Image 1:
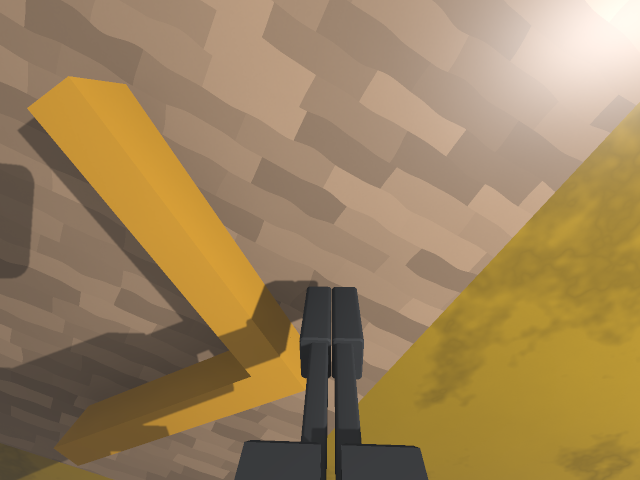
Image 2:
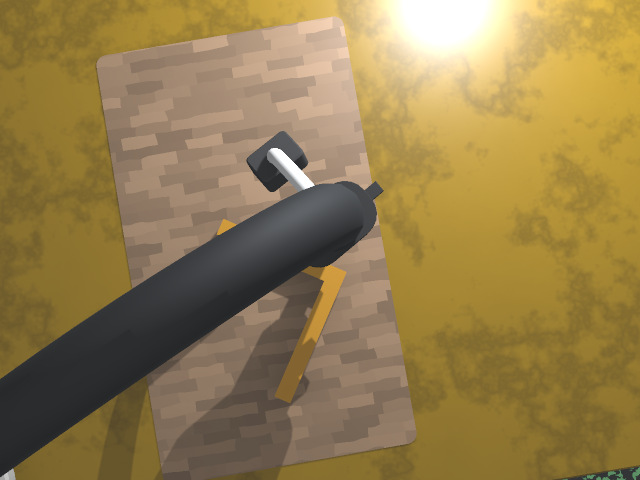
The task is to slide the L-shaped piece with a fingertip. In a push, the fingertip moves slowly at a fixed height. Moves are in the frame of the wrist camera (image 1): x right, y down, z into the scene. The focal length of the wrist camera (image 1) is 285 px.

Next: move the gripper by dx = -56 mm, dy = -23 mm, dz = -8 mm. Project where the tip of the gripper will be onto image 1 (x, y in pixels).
(183, 246)

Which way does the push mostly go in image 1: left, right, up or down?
left

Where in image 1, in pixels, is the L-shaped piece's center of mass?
(185, 340)

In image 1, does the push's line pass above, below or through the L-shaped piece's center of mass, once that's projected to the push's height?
Above it

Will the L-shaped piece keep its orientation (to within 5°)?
No.
